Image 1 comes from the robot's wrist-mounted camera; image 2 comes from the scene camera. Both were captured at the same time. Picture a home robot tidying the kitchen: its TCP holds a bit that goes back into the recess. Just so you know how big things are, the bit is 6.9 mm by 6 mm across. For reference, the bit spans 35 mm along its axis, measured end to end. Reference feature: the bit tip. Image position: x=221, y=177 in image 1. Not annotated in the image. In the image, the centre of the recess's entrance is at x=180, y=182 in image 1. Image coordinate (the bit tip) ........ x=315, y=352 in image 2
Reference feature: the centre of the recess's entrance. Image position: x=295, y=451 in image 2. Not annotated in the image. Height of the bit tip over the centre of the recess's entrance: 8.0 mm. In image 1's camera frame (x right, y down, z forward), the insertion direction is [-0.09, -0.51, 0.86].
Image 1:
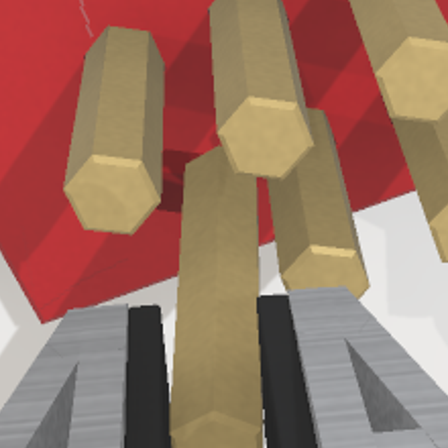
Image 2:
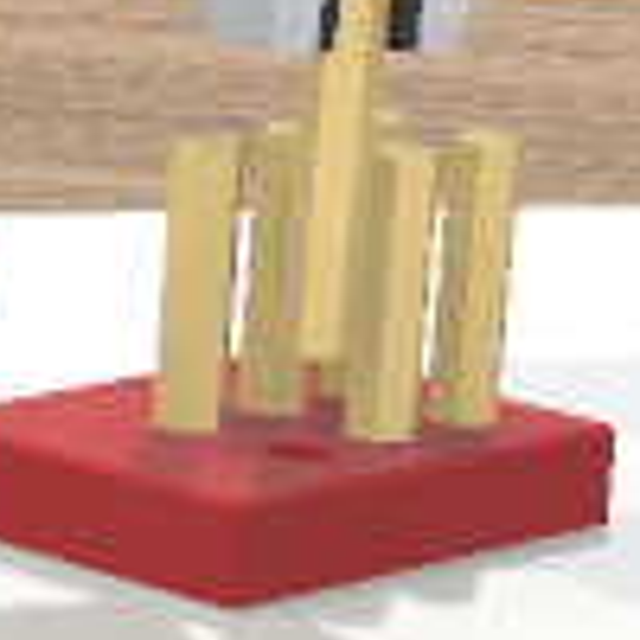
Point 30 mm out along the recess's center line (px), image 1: x=181, y=364
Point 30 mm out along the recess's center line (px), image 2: x=323, y=120
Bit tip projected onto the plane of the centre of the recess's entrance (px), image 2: x=308, y=438
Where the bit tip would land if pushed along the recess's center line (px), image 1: x=219, y=139
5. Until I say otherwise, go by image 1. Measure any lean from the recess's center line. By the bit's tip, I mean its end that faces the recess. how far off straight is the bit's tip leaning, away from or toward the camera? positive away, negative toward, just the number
-5°
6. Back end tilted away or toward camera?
away
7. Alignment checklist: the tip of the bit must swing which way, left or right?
left
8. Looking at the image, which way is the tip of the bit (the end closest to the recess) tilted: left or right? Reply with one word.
right
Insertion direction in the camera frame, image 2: [-0.03, 0.96, 0.27]
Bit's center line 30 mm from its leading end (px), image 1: x=217, y=408
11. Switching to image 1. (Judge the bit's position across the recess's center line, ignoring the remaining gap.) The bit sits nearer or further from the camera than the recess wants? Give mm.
Nearer, 4.3 mm.
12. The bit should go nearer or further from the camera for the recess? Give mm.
Further, 4.3 mm.
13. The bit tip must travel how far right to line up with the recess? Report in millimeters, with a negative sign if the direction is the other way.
-3.7
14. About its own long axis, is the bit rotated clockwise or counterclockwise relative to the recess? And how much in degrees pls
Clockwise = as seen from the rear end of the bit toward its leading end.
Clockwise, 18°
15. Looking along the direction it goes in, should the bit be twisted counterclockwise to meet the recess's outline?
Yes.
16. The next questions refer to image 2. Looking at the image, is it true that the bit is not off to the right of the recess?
No
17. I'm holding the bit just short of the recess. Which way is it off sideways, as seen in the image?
Right.
